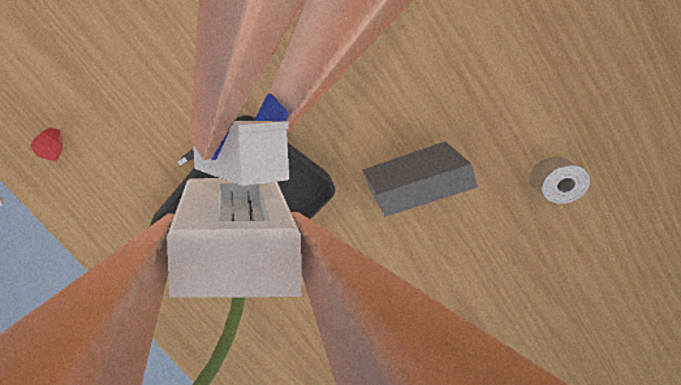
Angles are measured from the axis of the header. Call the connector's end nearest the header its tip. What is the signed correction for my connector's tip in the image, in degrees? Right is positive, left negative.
-2°
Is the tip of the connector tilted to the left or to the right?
The tip is tilted to the right.
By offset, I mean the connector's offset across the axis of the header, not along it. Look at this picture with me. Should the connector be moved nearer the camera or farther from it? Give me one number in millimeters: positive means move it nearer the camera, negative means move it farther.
-7 mm
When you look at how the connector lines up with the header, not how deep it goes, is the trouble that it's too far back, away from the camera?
No
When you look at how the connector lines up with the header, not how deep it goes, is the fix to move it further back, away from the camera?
Yes
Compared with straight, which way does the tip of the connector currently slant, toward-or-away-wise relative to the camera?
Toward the camera
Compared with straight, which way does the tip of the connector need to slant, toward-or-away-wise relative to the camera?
Away from the camera
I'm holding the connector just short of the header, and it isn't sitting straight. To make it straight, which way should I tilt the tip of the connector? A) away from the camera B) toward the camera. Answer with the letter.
A
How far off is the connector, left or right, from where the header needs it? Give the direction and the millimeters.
1 mm left
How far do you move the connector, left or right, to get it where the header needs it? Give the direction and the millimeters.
1 mm right
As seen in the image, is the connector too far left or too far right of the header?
Too far left
